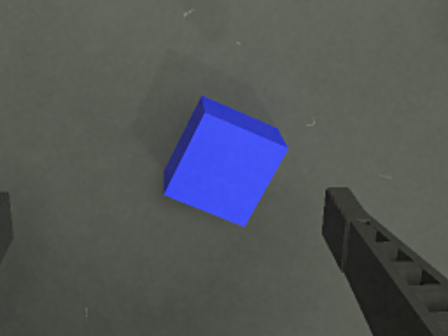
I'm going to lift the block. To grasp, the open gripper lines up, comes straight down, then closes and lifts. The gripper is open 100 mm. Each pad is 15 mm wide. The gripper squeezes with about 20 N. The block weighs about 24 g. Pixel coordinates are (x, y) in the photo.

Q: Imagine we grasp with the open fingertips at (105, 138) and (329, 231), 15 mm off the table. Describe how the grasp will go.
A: It's held firmly, and lifts cleanly.
